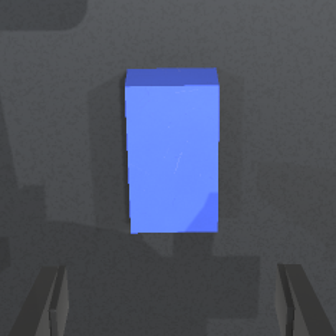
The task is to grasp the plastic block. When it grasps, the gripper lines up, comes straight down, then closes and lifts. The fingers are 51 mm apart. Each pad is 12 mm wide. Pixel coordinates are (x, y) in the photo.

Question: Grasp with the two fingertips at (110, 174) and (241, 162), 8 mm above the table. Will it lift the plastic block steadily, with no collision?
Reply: Yes
